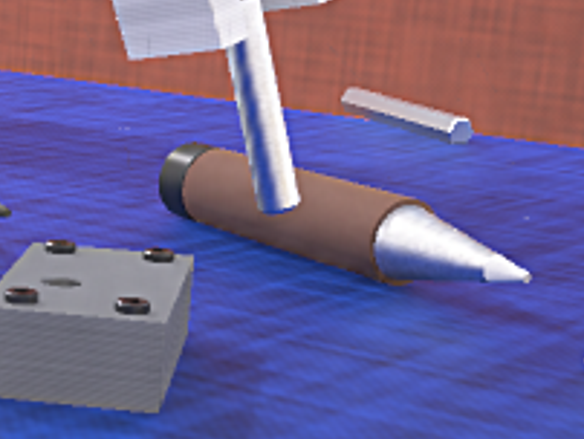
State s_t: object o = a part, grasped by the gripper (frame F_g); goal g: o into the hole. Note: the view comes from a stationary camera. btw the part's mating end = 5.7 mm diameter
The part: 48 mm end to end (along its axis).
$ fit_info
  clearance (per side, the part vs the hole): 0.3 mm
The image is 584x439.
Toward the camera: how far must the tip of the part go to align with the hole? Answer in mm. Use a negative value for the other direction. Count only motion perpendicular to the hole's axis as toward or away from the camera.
-22.0

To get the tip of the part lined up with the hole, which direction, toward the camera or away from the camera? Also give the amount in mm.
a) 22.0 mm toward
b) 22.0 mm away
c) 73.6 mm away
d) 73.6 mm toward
b

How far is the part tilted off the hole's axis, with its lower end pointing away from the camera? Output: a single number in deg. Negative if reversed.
4

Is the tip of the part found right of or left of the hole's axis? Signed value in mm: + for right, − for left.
30.9

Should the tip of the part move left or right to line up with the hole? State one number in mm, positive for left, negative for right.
30.9

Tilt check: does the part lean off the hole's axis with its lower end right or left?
right

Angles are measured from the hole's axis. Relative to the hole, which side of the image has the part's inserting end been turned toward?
Right

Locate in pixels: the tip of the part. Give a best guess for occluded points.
(279, 210)

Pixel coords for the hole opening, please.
(61, 281)

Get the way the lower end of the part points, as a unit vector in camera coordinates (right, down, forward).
[0.25, 0.92, 0.32]

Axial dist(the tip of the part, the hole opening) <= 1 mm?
no

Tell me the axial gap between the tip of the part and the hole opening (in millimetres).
17.2 mm

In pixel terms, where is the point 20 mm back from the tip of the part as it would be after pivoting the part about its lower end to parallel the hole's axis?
(294, 64)

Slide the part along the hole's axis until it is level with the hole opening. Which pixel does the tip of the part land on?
(267, 330)

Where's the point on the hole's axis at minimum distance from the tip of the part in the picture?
(68, 171)

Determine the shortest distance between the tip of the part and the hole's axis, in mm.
37.9 mm
